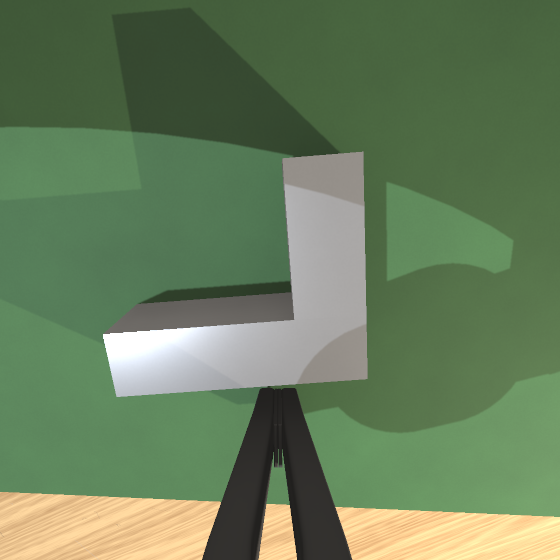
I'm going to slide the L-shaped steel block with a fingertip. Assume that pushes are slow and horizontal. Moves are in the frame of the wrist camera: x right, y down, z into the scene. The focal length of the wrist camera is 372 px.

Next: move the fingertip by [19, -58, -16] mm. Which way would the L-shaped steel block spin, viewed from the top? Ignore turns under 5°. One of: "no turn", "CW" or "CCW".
CCW

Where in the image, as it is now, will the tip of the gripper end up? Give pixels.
[322, 284]

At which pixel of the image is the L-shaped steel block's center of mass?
[269, 301]
